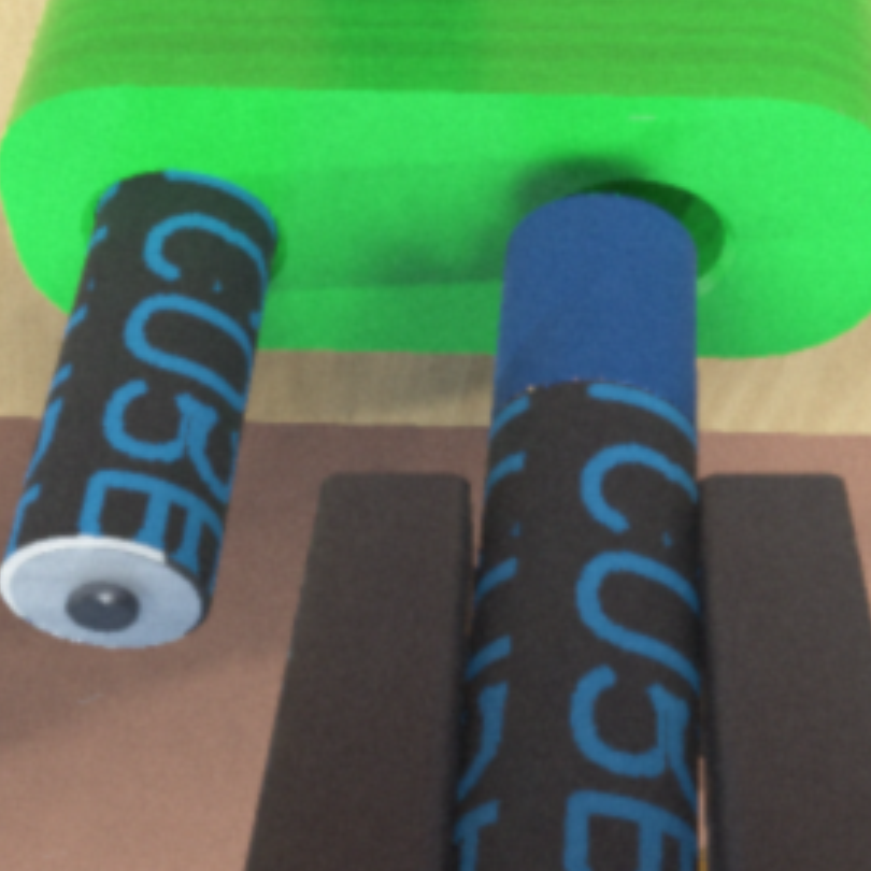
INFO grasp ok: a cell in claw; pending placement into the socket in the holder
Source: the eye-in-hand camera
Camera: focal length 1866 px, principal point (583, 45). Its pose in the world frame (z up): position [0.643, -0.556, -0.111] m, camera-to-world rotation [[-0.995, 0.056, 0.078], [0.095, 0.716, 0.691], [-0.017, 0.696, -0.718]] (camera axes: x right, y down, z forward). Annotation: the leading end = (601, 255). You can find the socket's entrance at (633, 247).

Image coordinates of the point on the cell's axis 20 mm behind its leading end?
(591, 483)

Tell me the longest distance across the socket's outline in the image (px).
184

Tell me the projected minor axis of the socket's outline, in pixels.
118

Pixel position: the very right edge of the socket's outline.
(726, 248)

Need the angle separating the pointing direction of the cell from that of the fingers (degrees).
3.0

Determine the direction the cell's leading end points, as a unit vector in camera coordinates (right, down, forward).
[0.04, -0.68, 0.73]

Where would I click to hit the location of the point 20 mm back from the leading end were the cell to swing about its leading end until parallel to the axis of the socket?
(598, 486)

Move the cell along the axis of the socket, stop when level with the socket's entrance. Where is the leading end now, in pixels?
(602, 188)

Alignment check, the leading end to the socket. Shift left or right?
right

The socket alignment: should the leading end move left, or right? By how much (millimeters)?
2.5 mm right

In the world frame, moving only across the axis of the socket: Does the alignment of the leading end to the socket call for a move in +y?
yes

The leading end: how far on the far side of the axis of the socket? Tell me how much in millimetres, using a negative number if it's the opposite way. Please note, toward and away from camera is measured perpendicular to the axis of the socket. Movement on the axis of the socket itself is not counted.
-7.1

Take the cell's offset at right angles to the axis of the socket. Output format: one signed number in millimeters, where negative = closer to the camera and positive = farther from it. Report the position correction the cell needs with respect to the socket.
7.1

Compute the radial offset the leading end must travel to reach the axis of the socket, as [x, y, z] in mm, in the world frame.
[-1.9, 7.3, 0.0]

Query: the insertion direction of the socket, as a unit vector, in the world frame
[0.00, 0.00, -1.00]

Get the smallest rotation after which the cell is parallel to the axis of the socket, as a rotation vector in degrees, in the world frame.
[-1, -1, 0]

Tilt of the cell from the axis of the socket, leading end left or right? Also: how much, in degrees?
1.3 degrees right

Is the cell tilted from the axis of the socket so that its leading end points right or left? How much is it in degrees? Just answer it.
1.3 degrees right
